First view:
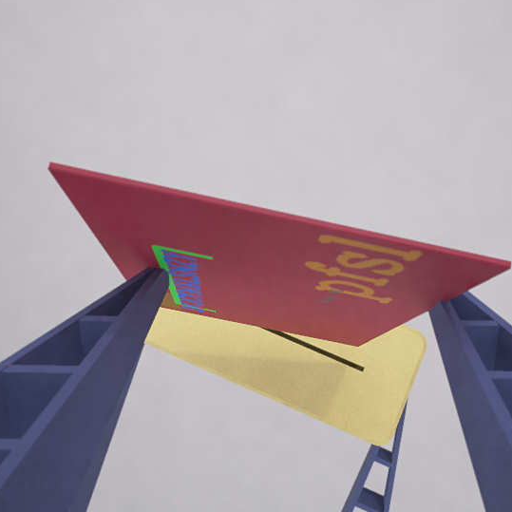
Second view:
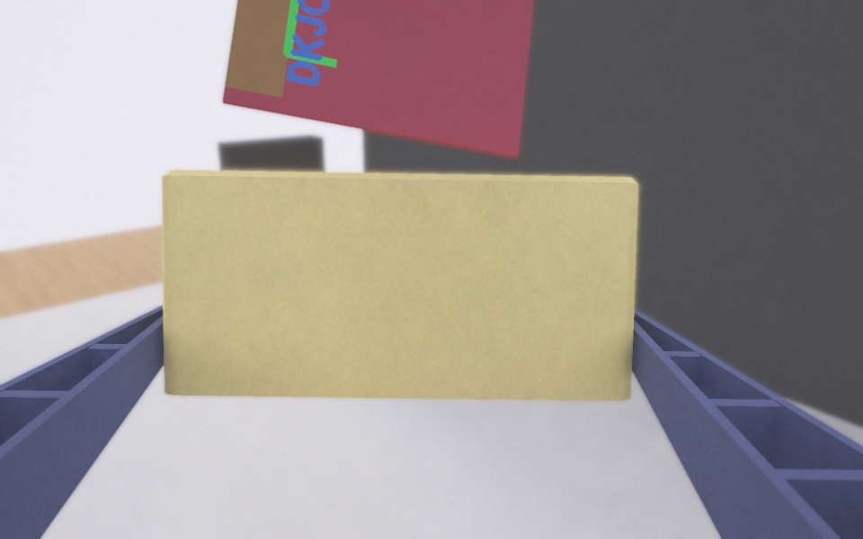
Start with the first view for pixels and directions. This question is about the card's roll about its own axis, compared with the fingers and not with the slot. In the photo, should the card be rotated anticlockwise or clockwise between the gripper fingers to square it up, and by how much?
It should be rotated 9° anticlockwise between the fingers.
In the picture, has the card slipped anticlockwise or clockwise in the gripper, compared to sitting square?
clockwise
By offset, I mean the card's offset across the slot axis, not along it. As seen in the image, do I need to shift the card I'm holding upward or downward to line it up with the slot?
downward
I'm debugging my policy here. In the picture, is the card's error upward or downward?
Upward
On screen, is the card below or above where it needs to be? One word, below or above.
above
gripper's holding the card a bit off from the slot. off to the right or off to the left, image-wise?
to the left
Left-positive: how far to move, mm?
-2.9 mm
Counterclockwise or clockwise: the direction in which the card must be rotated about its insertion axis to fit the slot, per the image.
clockwise
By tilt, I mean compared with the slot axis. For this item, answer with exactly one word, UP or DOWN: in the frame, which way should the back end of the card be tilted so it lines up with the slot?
DOWN
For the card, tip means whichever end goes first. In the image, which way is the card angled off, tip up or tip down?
Tip down
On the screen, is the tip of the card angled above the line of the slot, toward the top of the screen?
No
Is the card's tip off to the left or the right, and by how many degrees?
The left, 9°
